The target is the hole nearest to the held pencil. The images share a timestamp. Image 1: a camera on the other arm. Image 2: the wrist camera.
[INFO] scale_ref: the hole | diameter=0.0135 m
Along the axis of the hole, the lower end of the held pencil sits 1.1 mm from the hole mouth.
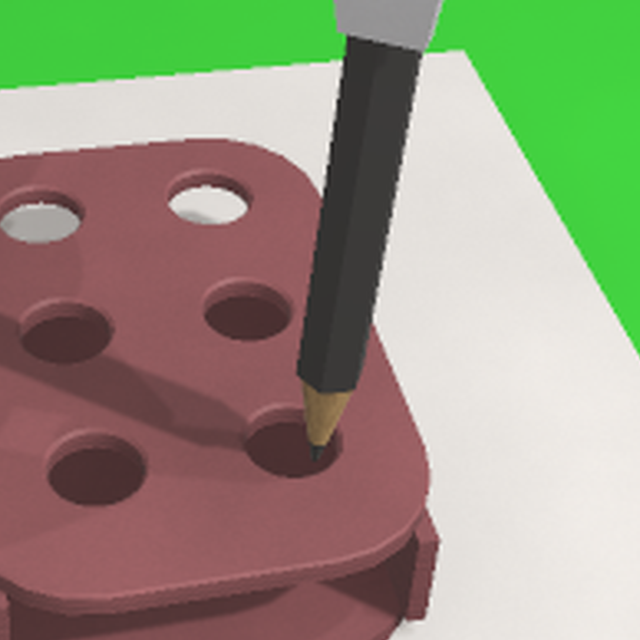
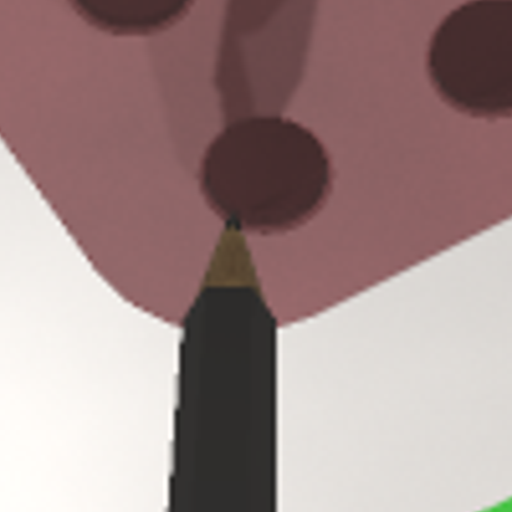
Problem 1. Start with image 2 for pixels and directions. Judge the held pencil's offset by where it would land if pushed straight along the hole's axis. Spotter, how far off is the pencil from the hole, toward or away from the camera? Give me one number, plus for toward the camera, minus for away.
-4.1 mm

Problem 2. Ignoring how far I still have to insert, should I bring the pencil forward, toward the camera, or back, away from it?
I should bring it forward.

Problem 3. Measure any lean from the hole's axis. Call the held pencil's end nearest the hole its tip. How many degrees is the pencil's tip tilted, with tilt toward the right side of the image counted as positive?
2°

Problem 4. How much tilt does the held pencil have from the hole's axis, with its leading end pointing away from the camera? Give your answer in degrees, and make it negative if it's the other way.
-2

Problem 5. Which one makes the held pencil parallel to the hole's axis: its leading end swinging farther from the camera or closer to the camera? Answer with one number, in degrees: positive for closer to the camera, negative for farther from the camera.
-2
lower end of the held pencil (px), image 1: [314, 459]
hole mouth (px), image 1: [291, 439]
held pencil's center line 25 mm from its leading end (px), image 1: [336, 333]
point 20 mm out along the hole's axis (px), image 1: [302, 335]
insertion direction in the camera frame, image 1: [-0.07, 0.78, 0.62]
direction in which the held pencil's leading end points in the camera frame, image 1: [-0.11, 0.75, 0.65]
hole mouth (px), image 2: [266, 175]
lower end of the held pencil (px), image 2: [233, 215]
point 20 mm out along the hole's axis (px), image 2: [272, 280]
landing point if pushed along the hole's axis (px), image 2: [233, 210]
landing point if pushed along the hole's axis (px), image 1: [314, 464]

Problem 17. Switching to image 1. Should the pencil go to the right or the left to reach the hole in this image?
The left

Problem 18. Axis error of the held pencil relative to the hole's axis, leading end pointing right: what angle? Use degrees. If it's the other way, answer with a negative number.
-2

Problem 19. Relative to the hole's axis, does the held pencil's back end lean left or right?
right
